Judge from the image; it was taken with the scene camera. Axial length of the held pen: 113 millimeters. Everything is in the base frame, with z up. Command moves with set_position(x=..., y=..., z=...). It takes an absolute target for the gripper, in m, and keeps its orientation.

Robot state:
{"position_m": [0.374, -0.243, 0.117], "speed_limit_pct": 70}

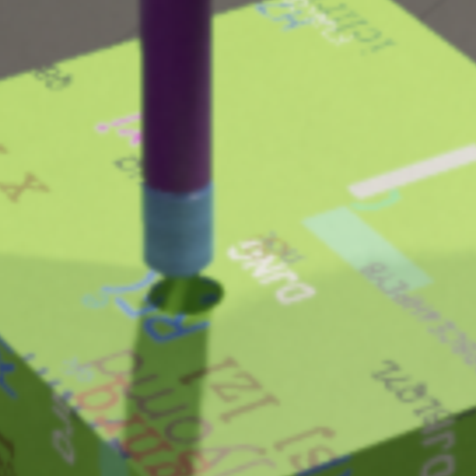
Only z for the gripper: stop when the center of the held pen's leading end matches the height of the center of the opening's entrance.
set_position(x=0.374, y=-0.243, z=0.114)
